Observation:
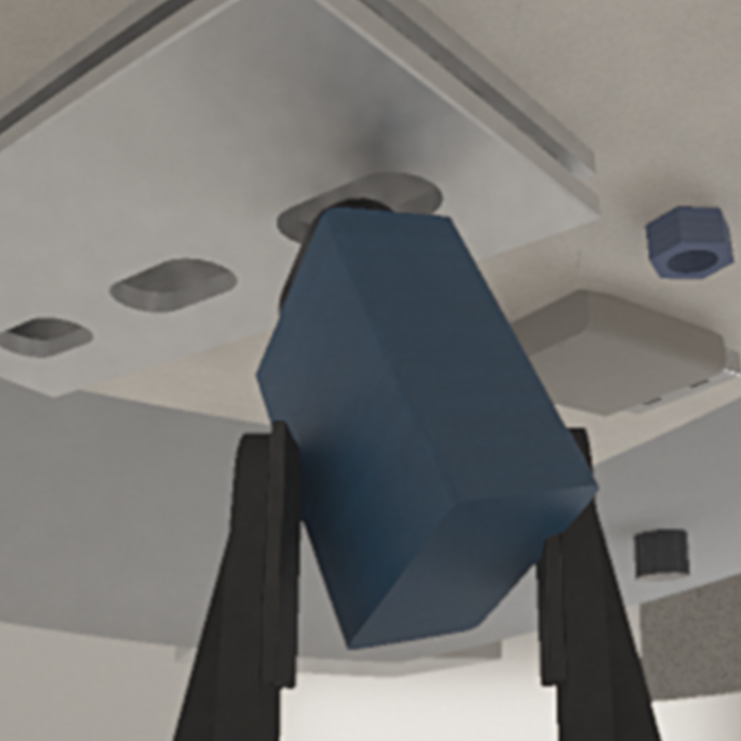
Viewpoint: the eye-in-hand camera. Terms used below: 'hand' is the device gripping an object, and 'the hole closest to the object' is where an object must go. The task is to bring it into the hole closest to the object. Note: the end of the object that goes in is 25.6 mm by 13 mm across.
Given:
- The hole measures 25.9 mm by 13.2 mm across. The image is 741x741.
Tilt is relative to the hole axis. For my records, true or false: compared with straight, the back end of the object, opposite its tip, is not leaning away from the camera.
True
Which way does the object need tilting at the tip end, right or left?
Right
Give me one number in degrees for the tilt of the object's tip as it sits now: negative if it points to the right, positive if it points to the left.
+19.4°
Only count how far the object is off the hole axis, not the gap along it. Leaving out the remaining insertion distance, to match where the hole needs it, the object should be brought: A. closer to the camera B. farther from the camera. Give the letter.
A
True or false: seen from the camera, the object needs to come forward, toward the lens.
True
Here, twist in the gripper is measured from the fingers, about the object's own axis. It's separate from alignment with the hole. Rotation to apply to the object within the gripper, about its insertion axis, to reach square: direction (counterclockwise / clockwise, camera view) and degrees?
counterclockwise, 26.0°
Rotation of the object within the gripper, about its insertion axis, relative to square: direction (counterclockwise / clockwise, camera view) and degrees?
clockwise, 26.0°
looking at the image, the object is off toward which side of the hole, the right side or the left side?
the left side
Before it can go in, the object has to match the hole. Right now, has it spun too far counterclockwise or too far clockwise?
counterclockwise
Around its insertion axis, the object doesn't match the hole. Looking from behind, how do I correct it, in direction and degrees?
Clockwise by 25.3°
